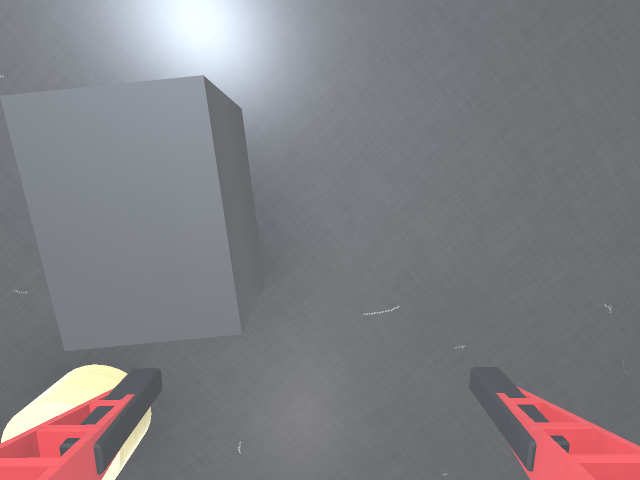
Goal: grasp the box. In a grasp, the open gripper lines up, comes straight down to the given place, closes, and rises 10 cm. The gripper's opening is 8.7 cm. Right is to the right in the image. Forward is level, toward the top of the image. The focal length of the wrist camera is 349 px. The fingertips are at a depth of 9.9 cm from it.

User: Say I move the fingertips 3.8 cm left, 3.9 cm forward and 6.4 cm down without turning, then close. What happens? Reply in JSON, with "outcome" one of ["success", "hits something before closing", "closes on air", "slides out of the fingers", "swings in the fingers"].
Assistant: {"outcome": "hits something before closing"}
